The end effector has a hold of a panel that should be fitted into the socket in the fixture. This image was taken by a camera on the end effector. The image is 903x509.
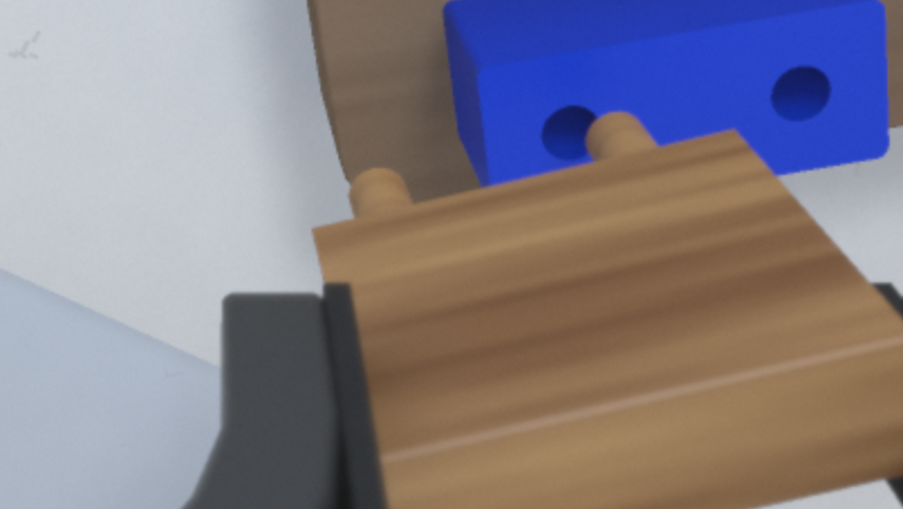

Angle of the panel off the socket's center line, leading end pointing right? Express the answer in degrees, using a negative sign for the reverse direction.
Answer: -1
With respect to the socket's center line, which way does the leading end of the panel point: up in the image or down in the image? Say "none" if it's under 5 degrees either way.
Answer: none
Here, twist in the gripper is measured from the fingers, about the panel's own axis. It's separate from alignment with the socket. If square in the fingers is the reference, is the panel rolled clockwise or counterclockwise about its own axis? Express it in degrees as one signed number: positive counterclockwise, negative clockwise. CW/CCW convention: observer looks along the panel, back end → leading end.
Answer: 13
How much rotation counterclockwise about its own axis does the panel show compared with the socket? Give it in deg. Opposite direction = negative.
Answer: 3
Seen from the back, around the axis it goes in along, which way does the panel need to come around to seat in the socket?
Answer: Clockwise
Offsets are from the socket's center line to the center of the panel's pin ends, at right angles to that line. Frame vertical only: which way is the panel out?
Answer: Toward the bottom
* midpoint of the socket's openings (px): x=685, y=113
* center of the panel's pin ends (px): x=495, y=164
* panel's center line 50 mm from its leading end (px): x=650, y=462
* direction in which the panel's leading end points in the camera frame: [-0.06, -0.35, 0.93]
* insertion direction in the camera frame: [-0.03, -0.34, 0.94]
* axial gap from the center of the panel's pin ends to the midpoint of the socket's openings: 7.9 mm
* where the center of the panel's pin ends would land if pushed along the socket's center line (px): x=479, y=132
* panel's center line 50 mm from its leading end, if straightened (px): x=636, y=458
